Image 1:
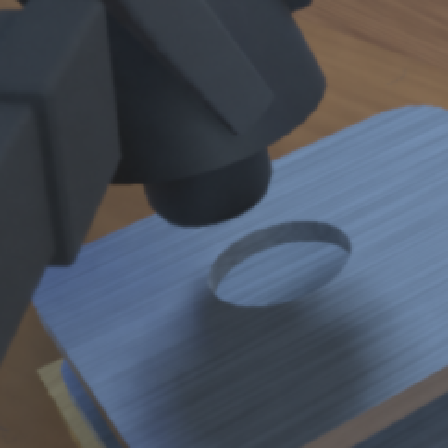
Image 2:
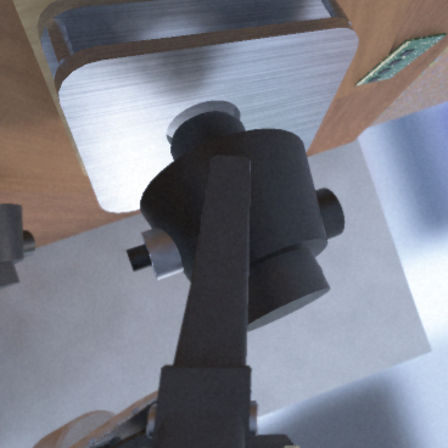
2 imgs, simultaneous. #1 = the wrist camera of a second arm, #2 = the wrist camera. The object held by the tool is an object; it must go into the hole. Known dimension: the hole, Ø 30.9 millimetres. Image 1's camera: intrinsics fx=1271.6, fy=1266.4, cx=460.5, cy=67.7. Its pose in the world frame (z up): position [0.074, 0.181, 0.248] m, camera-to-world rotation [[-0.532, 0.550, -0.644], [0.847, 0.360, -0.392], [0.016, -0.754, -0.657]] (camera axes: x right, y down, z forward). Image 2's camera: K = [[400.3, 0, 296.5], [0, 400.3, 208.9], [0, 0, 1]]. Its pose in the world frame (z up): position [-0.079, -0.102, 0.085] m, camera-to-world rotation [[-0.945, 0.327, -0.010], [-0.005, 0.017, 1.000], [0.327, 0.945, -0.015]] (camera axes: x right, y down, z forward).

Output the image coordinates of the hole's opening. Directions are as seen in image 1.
(279, 261)
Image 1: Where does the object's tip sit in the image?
(214, 196)
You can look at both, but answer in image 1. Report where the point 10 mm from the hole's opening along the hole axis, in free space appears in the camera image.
(269, 222)
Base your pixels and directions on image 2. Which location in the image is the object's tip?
(205, 133)
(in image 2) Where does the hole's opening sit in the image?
(204, 126)
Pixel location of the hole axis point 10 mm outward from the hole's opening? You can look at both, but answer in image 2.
(213, 147)
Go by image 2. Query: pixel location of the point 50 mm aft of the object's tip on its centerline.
(261, 259)
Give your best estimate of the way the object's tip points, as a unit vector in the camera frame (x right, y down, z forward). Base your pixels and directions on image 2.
[-0.43, -0.85, 0.30]
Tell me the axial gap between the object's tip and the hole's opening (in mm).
12.8 mm
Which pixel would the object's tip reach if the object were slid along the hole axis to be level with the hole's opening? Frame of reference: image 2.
(192, 105)
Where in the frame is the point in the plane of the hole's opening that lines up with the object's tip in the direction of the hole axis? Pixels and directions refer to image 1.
(229, 245)
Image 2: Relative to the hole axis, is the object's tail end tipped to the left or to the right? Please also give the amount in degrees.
0°
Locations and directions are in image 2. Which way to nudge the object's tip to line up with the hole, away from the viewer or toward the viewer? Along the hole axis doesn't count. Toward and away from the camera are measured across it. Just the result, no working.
away
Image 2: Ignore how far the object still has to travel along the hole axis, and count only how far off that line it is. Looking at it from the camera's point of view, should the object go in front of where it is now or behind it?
behind
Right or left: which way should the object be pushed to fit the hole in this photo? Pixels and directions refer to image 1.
It should be pushed to the right.
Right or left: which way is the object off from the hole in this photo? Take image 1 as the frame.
It's off to the left.
